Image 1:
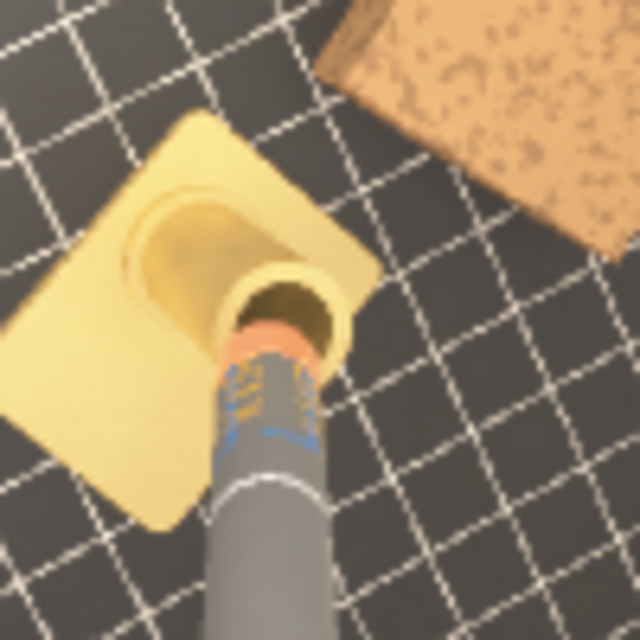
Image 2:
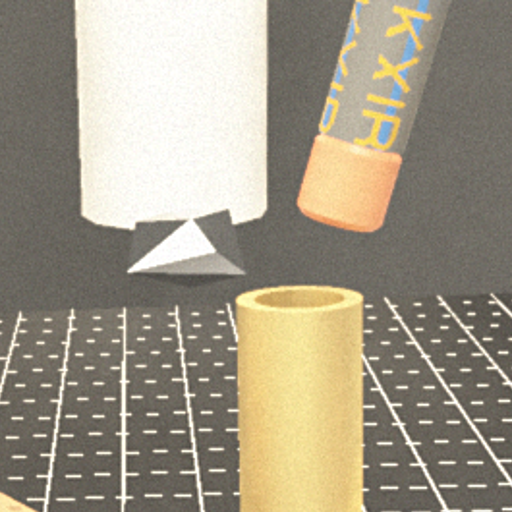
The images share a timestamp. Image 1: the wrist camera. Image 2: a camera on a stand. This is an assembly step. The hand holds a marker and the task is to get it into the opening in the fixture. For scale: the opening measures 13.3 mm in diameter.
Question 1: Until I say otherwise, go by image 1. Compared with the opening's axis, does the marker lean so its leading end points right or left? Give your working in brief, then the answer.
Leading end at (268, 367)
50 mm back along its center line: (269, 541)
If it were straight, that would be at (402, 490)
The difference has a component of 127.4 px left
At about 9.54 px/mm, that's 127.4 / 9.54 = 13.4 mm
Its back end leans asin(13.4 / 50) = 16° that way, so its leading end points right
Answer: Right
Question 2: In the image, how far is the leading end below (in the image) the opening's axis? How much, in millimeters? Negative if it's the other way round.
1.4
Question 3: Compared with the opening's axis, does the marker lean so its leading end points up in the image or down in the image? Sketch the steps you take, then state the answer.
Leading end at (268, 367)
50 mm back along its center line: (269, 541)
If it were straight, that would be at (402, 490)
The difference has a component of 45.8 px down in the image
At about 9.54 px/mm, that's 45.8 / 9.54 = 4.8 mm
Its back end leans asin(4.8 / 50) = 6° that way, so its leading end points up in the image
Answer: Up
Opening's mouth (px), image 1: (283, 331)
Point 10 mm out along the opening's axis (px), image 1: (306, 350)
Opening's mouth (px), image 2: (299, 298)
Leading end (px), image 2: (337, 220)
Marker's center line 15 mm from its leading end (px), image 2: (367, 118)
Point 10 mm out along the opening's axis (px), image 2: (298, 230)
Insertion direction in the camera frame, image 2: [0.05, 0.96, 0.29]
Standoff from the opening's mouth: 11.4 mm
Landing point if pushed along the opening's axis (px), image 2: (337, 298)
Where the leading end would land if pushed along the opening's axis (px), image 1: (243, 345)
